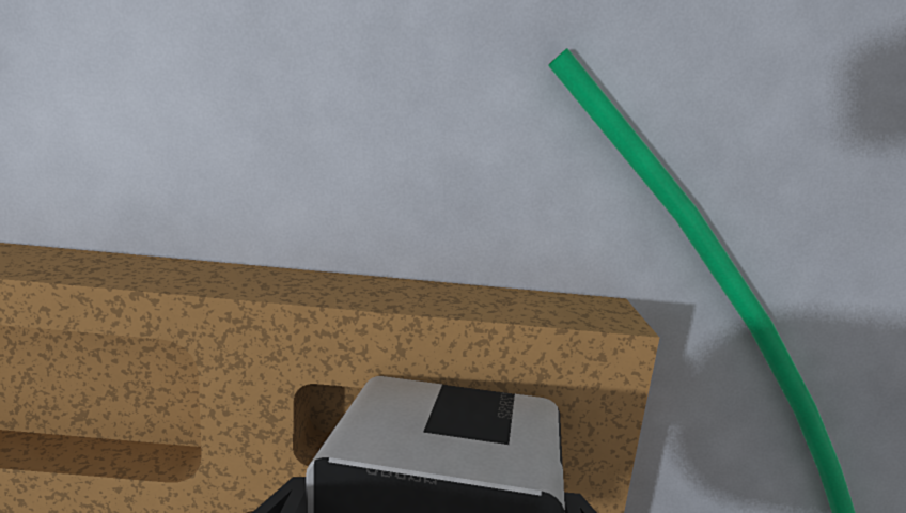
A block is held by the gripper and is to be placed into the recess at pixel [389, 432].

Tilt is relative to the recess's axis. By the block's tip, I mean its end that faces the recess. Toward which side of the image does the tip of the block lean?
Right
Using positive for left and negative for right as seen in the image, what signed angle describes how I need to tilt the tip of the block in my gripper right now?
9°
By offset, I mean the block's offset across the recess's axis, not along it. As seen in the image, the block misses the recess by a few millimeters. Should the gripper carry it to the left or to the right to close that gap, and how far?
To the left, 17.9 mm
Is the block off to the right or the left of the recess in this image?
The right
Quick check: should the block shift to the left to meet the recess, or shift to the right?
It should shift to the left.
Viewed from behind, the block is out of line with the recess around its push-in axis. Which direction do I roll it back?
Clockwise
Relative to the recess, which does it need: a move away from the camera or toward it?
away
